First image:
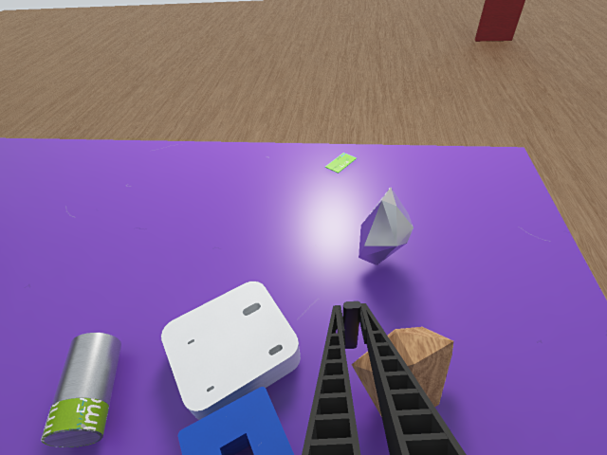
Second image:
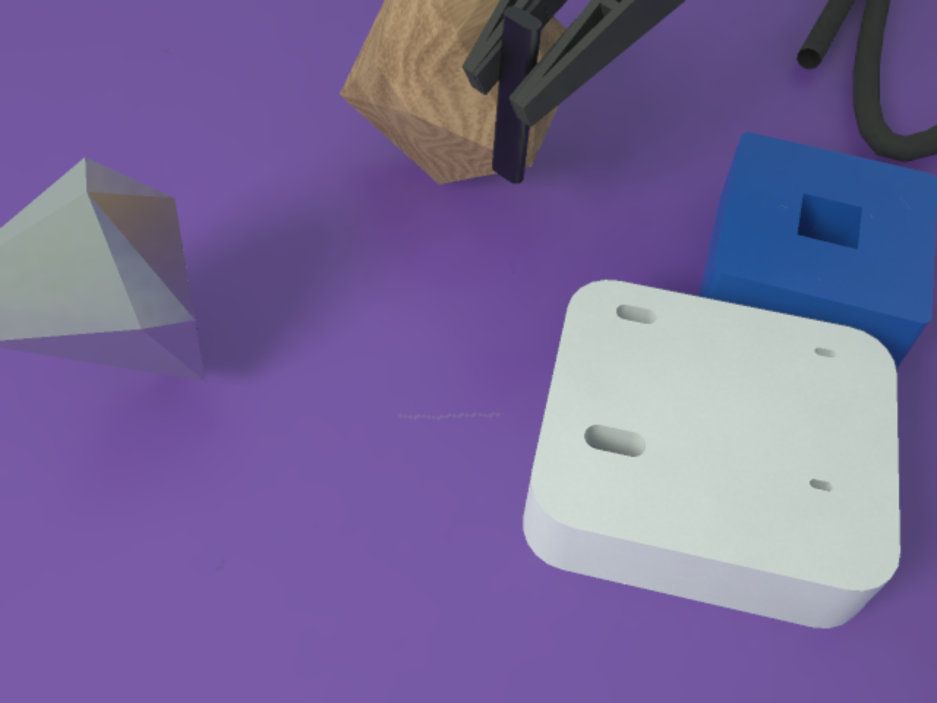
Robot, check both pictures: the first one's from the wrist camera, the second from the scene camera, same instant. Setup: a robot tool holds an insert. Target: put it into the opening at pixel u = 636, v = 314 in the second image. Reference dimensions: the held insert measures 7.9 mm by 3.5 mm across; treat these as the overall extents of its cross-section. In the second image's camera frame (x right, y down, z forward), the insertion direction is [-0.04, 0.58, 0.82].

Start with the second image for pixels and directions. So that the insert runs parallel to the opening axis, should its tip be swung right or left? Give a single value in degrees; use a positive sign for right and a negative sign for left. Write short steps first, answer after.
Tip at (507, 172)
30 mm back along its center line: (519, 57)
If it were straight, that would be at (519, 57)
The difference has a component of 0.0 px right
At about 5.35 px/mm, that's 0.0 / 5.35 = 0.0 mm
Its tail end leans asin(0.0 / 30) = 0° that way
Answer: 0

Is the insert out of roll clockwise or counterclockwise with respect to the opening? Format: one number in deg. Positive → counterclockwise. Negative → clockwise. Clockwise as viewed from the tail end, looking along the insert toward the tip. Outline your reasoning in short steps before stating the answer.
Across its tip, its midline runs from (493, 163) to (521, 182)
Matched to the opening, that would run from (489, 169) to (525, 176)
So it's rolled about 30° clockwise
Answer: -30

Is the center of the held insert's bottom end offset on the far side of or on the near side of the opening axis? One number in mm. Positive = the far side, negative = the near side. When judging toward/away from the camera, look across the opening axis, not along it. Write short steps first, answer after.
The second image: tip at (507, 172), opening at (636, 314)
The first image: tip at (349, 345), opening at (275, 349)
Let g be the gap along the axis, d the offset away from the second image's camera, and s the offset to the right in the second image
s ≈ -31.1 mm
In the second image it looks 21.5 mm out along the axis: 0.63 g + 0.77 d + 0.09 s = 21.5
In the first image it looks -9.0 mm out along the axis: 0.44 g - 0.86 d - 0.25 s = -9.0
Solving: g = 9.1 mm, d = 24.1 mm
Answer: +24.1
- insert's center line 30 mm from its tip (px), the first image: (351, 315)
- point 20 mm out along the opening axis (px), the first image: (270, 331)
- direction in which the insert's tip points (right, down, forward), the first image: [0.06, 0.70, 0.71]
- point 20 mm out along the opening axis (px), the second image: (654, 249)
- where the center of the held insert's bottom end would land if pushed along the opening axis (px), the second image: (504, 202)
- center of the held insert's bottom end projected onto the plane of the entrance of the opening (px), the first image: (348, 353)

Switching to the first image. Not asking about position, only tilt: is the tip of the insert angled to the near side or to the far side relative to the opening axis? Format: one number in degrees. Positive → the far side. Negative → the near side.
0

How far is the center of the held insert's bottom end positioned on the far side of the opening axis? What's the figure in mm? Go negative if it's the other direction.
-6.2
